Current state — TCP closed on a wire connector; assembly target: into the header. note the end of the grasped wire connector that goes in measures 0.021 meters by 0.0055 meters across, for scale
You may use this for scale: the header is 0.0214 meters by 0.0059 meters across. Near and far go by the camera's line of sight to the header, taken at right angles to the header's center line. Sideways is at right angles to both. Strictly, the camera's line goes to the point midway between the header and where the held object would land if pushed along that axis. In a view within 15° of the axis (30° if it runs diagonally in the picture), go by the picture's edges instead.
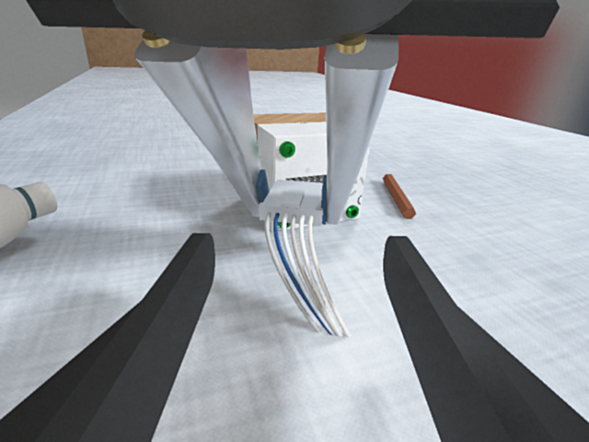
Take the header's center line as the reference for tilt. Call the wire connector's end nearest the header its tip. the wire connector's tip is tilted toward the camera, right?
no

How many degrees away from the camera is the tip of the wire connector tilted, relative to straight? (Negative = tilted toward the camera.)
25°

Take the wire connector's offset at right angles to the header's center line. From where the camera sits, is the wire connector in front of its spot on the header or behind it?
in front

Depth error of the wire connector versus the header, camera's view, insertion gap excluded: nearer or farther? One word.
nearer

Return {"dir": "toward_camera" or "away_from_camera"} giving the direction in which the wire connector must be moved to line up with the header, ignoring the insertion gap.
{"dir": "away_from_camera"}

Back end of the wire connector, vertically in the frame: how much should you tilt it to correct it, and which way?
22°, up

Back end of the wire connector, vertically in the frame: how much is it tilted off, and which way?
22°, down
